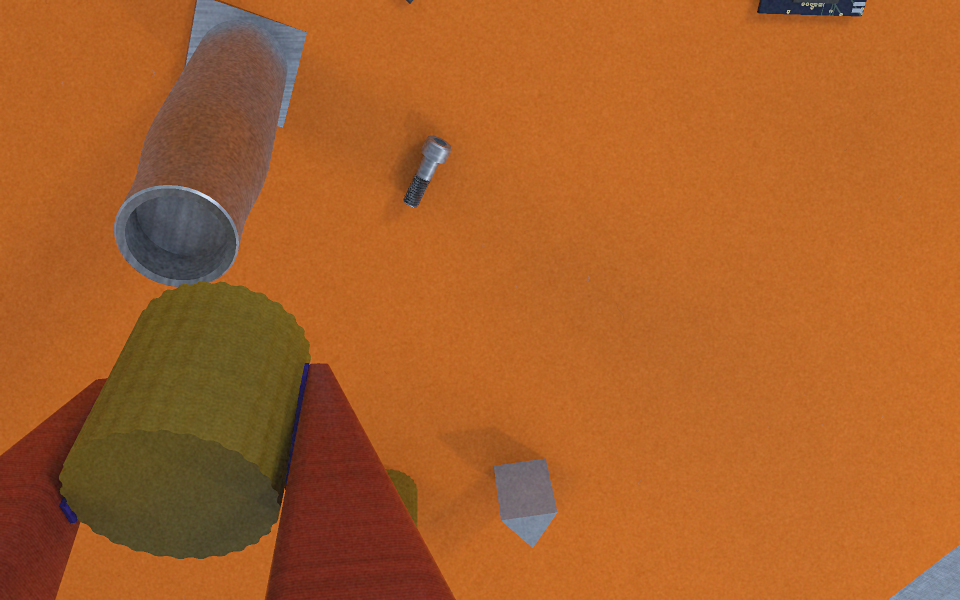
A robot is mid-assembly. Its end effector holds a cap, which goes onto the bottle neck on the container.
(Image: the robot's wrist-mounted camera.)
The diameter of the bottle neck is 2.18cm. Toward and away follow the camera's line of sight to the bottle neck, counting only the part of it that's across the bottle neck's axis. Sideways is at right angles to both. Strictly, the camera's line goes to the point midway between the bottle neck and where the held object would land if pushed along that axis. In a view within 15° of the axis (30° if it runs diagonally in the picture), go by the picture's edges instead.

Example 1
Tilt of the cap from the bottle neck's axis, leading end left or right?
right
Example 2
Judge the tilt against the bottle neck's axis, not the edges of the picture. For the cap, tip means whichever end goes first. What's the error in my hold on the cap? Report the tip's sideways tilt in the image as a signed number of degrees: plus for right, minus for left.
4°
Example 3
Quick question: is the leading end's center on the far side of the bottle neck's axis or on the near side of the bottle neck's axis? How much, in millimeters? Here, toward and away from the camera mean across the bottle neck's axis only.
5 mm to the far side
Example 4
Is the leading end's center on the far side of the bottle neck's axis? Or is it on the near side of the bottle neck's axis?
far side
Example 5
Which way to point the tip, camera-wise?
Away from the camera.
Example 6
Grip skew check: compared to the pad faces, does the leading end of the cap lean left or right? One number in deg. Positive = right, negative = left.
2
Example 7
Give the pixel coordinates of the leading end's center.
(225, 348)
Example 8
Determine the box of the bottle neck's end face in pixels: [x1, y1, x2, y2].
[115, 188, 236, 286]
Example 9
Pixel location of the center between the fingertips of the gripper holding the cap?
(216, 377)
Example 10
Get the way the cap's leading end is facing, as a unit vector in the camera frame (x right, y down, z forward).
[-0.05, -0.62, 0.78]
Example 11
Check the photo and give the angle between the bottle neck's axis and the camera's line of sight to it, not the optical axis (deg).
31
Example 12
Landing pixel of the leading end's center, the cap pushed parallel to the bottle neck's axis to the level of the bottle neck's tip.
(239, 280)
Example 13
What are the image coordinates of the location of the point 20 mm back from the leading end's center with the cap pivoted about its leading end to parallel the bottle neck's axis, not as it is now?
(207, 431)
